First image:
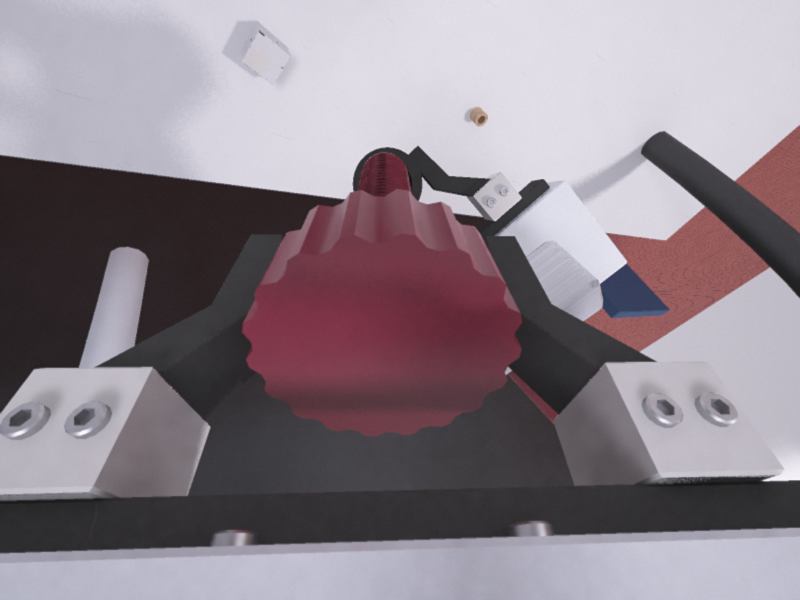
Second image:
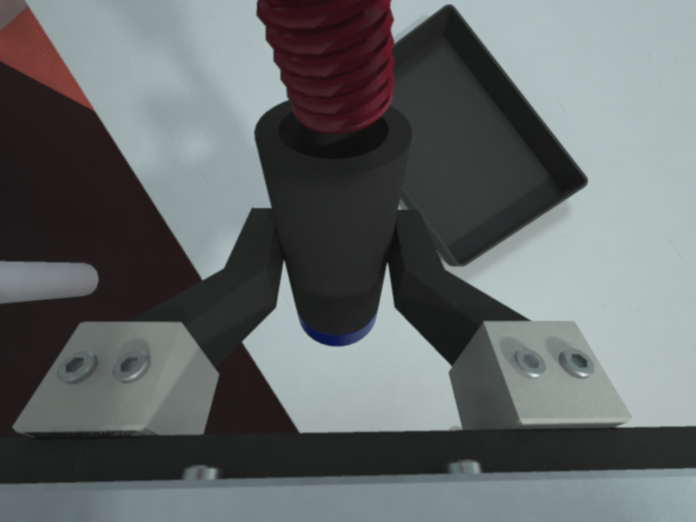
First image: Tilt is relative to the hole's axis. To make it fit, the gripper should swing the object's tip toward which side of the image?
Right
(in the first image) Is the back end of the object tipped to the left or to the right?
right
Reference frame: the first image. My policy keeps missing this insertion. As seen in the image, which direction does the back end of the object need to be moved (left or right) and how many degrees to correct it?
Left, 2 degrees
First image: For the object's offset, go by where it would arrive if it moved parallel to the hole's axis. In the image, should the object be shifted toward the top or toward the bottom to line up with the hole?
Toward the bottom
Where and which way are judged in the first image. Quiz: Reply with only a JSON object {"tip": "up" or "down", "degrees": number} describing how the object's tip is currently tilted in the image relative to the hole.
{"tip": "up", "degrees": 17}
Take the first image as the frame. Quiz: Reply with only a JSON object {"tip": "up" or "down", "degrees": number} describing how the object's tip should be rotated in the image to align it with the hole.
{"tip": "down", "degrees": 17}
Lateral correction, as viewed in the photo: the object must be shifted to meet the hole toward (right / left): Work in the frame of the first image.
Right
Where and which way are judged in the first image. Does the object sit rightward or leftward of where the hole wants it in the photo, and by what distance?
Leftward, 1.0 mm
